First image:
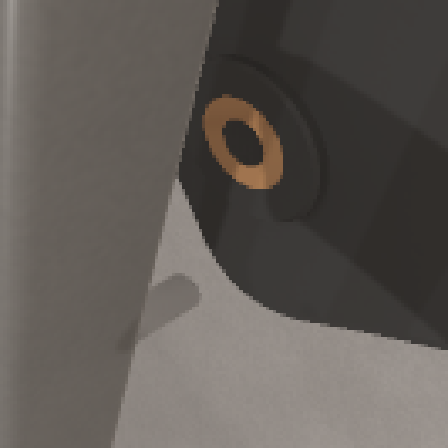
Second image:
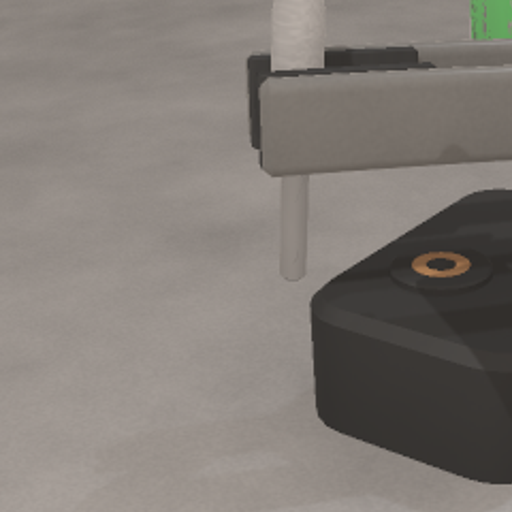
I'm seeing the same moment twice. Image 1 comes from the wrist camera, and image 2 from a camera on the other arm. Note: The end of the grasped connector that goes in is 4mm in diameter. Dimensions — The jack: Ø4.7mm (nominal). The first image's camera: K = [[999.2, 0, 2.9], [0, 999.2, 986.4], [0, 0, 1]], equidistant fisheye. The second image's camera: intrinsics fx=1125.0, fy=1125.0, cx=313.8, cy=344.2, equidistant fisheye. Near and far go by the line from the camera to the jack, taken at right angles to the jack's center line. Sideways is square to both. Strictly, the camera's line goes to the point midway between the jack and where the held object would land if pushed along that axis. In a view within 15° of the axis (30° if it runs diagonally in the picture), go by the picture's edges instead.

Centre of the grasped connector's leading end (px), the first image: (189, 287)
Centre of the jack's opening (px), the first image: (243, 143)
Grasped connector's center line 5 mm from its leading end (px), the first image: (154, 308)
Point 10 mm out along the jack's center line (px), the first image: (152, 184)
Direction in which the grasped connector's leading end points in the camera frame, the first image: [0.74, -0.67, 0.04]
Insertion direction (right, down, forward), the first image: [0.78, -0.62, -0.03]
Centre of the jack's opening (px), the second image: (441, 264)
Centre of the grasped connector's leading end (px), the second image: (292, 276)
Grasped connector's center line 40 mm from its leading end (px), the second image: (298, 17)
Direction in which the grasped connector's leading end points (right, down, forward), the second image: [-0.03, 0.85, 0.53]
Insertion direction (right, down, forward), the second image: [0.05, 0.88, 0.48]
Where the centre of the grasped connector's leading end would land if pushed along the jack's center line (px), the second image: (293, 278)
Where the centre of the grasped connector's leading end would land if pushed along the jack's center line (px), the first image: (191, 286)
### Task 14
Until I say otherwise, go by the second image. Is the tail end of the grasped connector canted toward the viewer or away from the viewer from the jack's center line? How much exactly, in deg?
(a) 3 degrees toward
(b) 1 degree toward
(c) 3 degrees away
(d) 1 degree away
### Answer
a
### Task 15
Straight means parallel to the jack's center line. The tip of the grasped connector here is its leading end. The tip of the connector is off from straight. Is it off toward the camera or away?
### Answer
away
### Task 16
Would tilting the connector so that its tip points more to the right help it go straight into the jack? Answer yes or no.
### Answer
yes
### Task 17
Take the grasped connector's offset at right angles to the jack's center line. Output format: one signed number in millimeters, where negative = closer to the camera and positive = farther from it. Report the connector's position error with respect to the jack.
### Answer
-3.2
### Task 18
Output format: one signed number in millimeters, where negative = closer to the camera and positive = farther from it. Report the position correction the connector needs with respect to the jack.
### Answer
3.2
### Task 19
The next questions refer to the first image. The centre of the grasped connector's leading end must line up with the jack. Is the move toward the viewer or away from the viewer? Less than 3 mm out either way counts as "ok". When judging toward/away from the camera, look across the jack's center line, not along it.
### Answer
Toward
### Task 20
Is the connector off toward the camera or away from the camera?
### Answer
away from the camera
